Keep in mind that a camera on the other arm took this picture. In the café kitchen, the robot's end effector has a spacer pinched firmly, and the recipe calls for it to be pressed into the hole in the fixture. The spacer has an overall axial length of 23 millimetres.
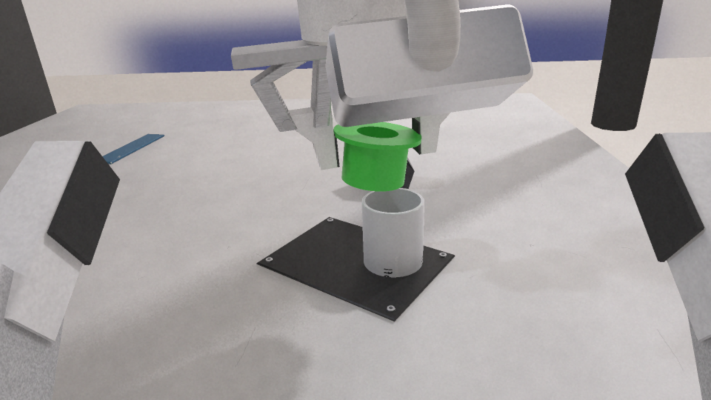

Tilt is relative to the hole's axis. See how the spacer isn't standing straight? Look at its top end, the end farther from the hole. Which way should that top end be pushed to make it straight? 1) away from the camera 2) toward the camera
2

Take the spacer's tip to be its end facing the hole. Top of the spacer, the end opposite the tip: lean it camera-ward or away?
Camera-ward

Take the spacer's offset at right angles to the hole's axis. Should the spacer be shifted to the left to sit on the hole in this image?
No

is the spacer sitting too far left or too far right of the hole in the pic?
too far left

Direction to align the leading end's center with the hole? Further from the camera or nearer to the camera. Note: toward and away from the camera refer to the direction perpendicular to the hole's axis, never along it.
further

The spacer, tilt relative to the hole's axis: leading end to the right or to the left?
left

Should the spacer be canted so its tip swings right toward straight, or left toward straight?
Right
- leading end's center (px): [372, 179]
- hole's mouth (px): [392, 200]
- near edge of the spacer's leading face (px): [372, 191]
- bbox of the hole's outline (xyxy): [365, 188, 420, 212]
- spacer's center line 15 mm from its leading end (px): [375, 149]
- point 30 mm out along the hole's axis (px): [392, 149]
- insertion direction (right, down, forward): [0.04, 0.90, 0.43]
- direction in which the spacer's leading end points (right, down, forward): [-0.08, 0.91, 0.40]
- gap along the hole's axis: 26.0 mm
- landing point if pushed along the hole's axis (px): [373, 226]
